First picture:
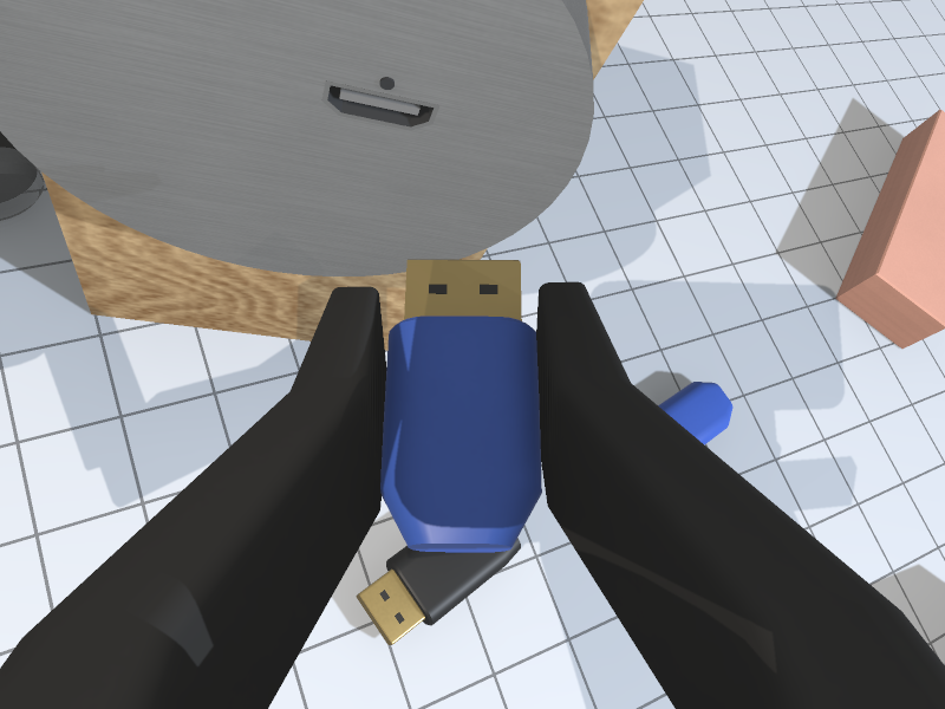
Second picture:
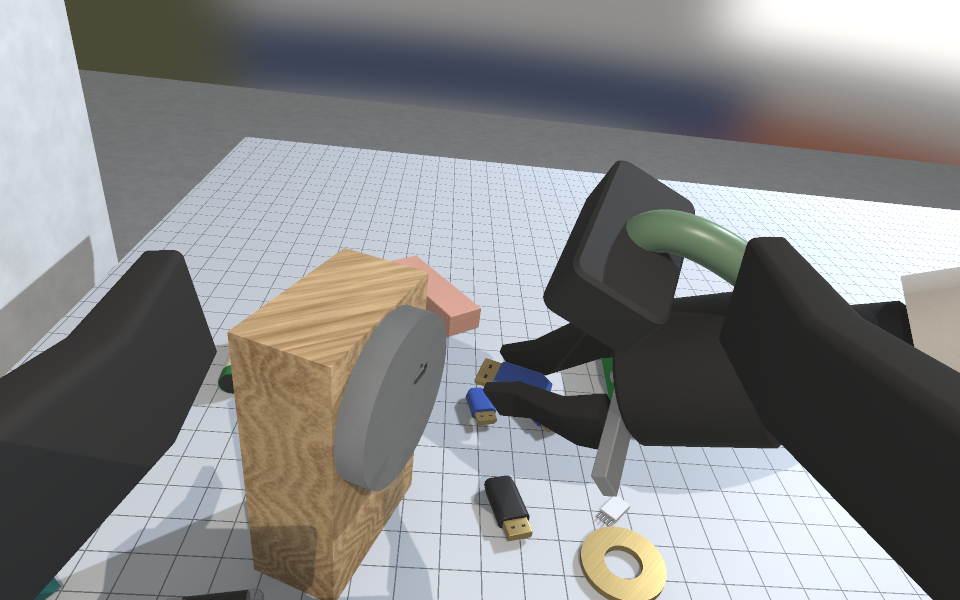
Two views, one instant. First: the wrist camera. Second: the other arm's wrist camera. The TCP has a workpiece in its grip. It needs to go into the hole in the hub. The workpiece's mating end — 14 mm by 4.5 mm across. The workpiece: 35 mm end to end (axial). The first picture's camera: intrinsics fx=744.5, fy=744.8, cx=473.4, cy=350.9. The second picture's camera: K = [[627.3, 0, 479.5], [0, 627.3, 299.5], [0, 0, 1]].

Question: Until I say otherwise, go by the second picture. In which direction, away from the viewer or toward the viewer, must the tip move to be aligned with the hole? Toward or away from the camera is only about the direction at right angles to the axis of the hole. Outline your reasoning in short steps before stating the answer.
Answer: The second picture: tip at (479, 371), hole at (420, 374)
The first picture: tip at (463, 267), hole at (379, 108)
Let g be the gap along the axis, d the offset away from the second picture's camera, and s the offset downward in the second picture
s ≈ -10.1 mm
In the second picture it looks 26.4 mm out along the axis: 0.95 g + 0.3 d + 0.01 s = 26.4
In the first picture it looks 11.8 mm across the axis (right is positive): 0.67 d - 0.74 s = 11.8
Solving: g = 25.9 mm, d = 6.5 mm
=> Toward
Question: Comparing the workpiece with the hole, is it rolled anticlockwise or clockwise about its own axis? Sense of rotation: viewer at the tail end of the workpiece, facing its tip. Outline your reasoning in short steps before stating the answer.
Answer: Across its tip, its midline runs from (474, 382) to (485, 360)
Matched to the hole, that would run from (474, 379) to (485, 363)
So it's rolled about 17° anticlockwise
=> Anticlockwise
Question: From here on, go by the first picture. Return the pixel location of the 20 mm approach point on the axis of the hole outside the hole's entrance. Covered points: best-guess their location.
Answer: (372, 229)
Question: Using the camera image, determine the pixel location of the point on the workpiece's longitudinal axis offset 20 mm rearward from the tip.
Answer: (461, 418)
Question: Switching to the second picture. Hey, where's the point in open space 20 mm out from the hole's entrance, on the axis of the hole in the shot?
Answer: (459, 387)
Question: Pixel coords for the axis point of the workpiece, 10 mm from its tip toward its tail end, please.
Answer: (499, 377)
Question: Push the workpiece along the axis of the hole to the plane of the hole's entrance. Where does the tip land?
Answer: (430, 355)
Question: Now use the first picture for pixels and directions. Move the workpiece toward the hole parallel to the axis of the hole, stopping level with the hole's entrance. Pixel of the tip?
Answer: (464, 107)
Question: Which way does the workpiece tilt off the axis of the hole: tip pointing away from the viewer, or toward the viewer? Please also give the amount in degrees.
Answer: 0 degrees
